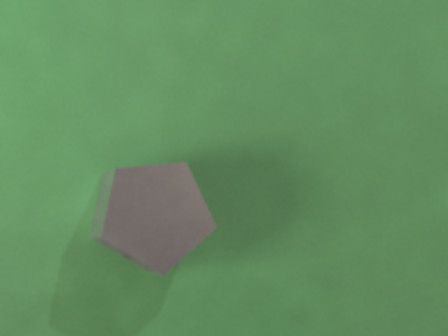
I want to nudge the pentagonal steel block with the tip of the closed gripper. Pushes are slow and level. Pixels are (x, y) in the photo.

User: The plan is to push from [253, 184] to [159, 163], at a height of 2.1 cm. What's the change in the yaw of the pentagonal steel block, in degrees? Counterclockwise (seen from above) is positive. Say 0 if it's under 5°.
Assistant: 32
